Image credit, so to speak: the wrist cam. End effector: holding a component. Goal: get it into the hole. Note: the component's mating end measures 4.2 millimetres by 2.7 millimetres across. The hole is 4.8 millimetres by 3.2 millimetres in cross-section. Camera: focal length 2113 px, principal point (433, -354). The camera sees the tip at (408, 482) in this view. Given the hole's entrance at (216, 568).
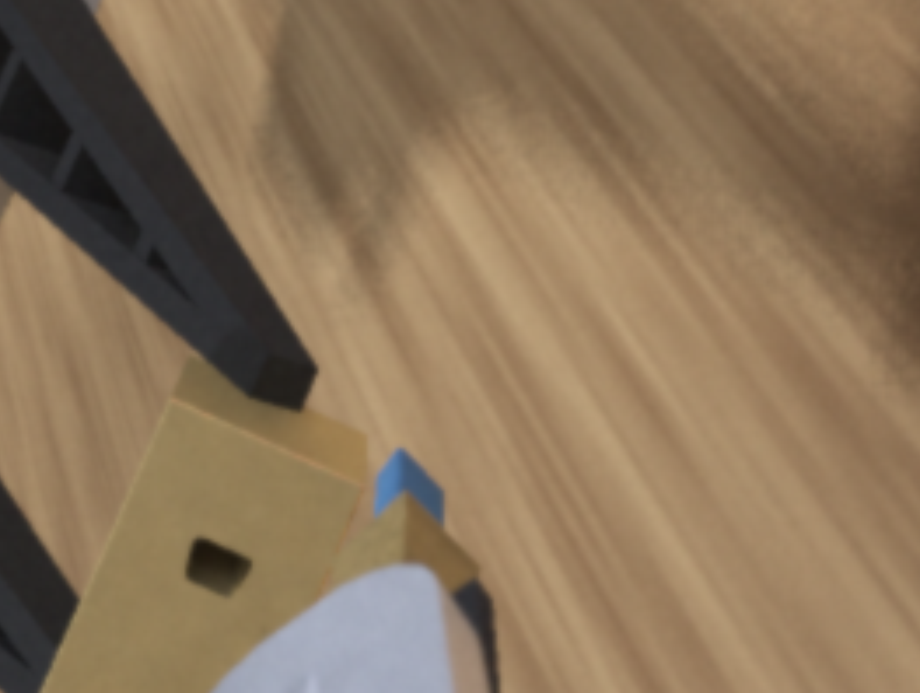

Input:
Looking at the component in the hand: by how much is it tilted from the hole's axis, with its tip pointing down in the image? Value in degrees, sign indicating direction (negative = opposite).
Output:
-8.8

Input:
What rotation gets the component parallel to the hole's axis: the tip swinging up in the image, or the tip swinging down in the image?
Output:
Down

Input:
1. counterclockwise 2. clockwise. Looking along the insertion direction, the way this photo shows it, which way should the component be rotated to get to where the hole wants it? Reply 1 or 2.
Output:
1

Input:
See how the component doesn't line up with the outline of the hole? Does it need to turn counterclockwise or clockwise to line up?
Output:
counterclockwise

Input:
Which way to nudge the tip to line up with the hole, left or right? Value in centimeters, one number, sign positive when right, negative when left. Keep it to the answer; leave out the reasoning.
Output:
-1.39

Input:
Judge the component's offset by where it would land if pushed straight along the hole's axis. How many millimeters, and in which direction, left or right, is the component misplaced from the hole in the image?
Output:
13.9 mm, right

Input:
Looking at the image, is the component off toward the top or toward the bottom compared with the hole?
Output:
It's off toward the top of the image.

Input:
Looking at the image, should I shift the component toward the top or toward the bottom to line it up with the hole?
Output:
Shift it toward the bottom of the image.

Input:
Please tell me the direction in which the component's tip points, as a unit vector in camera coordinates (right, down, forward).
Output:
[0.01, -0.02, 1.00]

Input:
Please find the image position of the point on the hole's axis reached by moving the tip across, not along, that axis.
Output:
(186, 680)

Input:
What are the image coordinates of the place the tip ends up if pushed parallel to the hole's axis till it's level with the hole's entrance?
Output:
(405, 400)

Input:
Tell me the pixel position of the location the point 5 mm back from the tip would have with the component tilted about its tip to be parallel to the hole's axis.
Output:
(409, 503)
